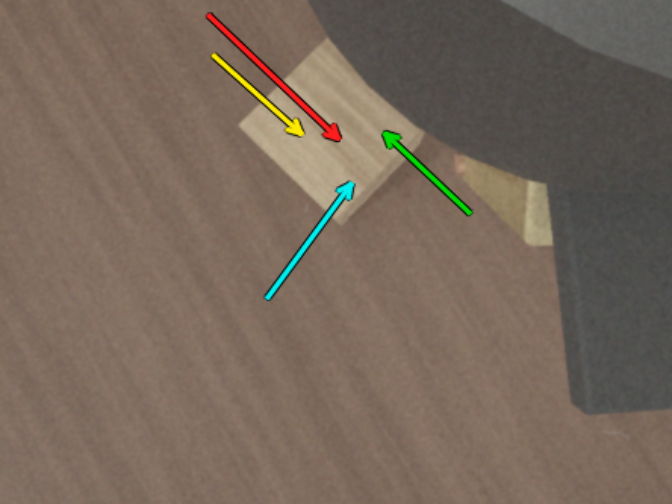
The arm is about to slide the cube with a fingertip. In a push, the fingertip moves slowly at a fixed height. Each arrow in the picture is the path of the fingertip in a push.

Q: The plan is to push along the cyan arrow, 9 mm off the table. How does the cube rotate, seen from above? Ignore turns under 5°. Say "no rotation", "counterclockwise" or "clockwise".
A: counterclockwise
